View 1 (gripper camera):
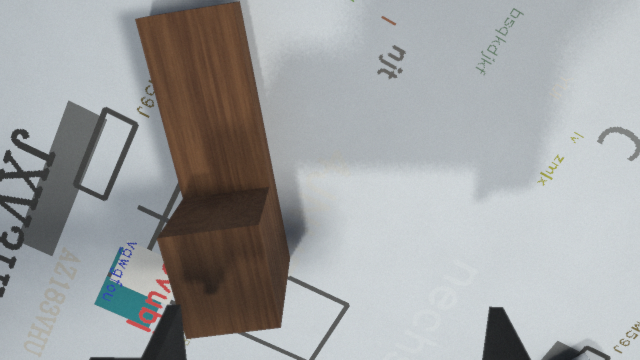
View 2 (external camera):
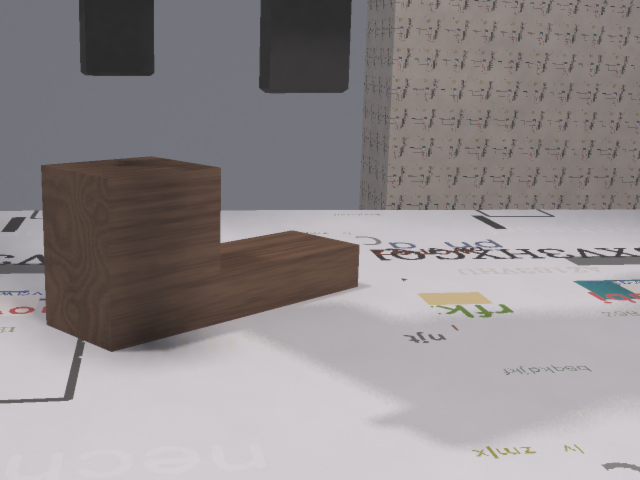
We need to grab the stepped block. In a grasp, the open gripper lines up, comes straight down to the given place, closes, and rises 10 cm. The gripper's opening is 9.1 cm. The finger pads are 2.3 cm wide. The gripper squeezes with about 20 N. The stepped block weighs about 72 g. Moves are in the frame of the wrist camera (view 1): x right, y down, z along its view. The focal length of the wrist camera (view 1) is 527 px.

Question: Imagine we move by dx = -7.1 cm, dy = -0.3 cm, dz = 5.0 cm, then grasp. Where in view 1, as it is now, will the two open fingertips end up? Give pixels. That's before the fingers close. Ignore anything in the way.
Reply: (39, 289) and (266, 291)

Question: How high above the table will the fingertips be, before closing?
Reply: 3.2 cm

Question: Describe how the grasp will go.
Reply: A finger hits the stepped block on the way in.

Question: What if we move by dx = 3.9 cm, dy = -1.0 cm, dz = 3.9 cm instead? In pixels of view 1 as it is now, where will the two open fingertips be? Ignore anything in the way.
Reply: (313, 278) and (554, 279)

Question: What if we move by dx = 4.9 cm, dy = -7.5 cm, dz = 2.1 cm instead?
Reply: (343, 100) and (608, 101)
